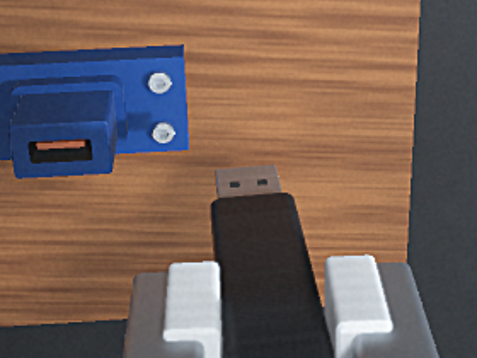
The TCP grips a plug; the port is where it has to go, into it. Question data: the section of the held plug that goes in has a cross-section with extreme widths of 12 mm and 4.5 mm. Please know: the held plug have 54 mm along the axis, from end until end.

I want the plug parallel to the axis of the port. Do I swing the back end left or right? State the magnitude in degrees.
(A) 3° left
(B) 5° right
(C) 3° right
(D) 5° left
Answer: A
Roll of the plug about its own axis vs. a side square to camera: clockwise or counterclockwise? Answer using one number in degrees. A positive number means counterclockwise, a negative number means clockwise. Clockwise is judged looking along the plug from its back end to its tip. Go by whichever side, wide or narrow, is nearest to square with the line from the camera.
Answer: -7
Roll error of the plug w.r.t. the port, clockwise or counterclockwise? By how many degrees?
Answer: 0°
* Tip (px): [245, 175]
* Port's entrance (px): [60, 151]
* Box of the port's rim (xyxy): [27, 138, 93, 163]
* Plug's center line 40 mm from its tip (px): [273, 330]
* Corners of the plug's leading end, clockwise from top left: [215, 168], [275, 163], [275, 182], [215, 187]
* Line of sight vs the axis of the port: 34°
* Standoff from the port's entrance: 7.5 mm
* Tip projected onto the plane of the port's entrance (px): [243, 154]
